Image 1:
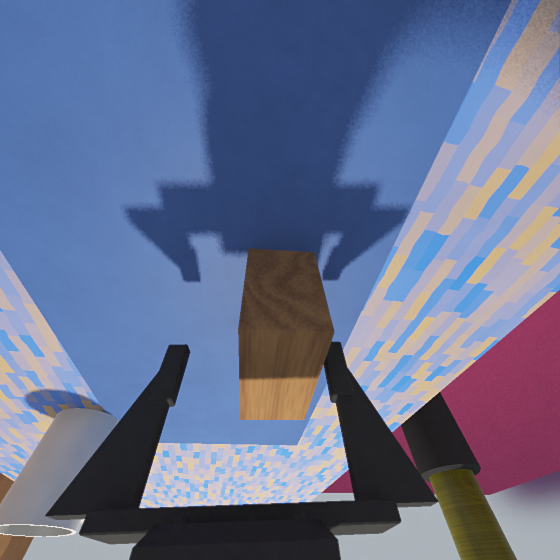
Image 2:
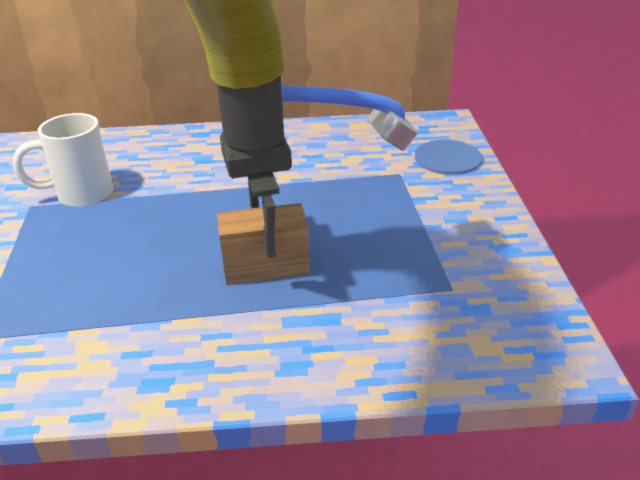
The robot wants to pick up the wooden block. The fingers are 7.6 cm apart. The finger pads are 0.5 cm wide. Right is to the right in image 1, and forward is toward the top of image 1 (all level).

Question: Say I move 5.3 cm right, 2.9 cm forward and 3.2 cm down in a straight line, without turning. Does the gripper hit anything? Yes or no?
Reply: Yes
